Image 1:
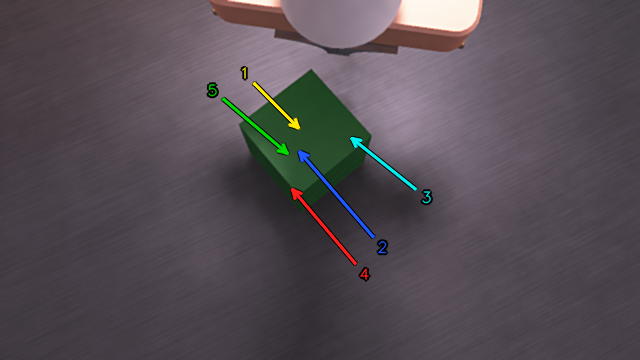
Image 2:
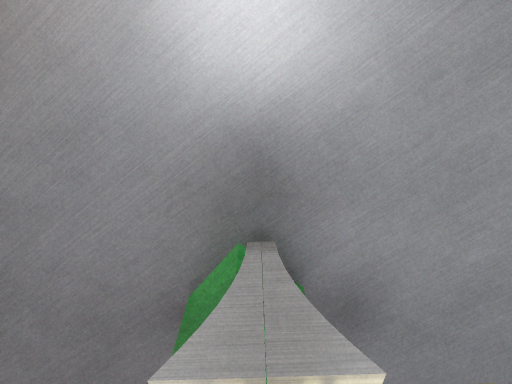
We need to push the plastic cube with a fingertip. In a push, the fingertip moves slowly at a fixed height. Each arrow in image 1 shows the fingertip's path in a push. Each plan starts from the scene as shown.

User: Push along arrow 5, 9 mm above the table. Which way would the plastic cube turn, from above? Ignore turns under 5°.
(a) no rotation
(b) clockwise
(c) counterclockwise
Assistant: c

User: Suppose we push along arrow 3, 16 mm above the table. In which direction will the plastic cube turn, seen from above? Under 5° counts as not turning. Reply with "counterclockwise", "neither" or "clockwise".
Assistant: counterclockwise
